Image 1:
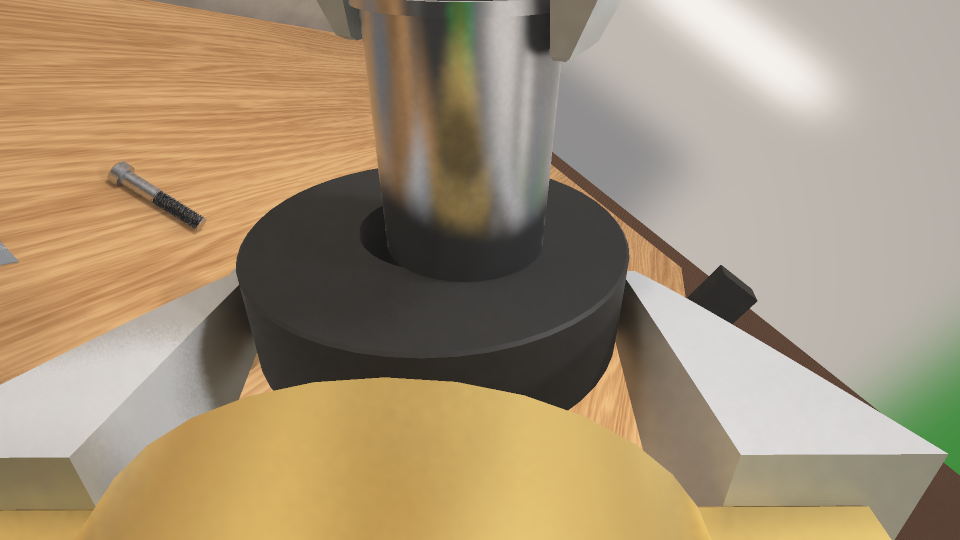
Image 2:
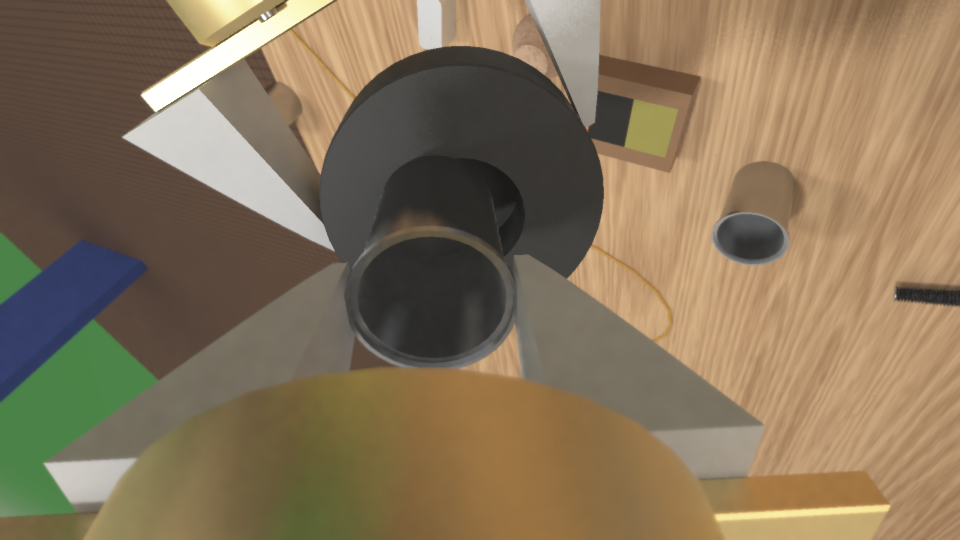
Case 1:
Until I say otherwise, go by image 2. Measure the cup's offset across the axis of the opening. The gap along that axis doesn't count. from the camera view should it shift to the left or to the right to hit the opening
to the right
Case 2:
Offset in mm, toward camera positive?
3.0 mm
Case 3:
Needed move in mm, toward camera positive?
-3.0 mm
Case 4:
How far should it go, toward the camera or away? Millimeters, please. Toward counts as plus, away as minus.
-3.0 mm
